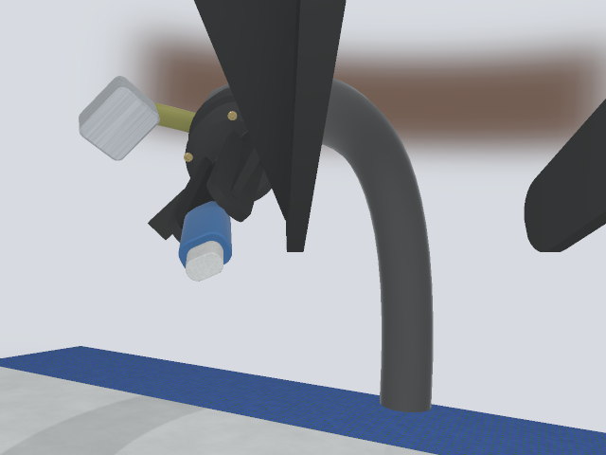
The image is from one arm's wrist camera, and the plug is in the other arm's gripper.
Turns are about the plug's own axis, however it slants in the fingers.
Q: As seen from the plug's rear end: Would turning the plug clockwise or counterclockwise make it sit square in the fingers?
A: Clockwise
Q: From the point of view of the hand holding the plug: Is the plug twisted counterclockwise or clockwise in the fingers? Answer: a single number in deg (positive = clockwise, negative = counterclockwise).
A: -20
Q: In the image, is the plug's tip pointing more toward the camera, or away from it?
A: Toward
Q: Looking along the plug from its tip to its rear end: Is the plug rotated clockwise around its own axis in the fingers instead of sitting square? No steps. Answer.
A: Yes
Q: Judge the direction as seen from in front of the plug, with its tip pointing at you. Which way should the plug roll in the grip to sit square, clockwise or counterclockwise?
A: Counterclockwise
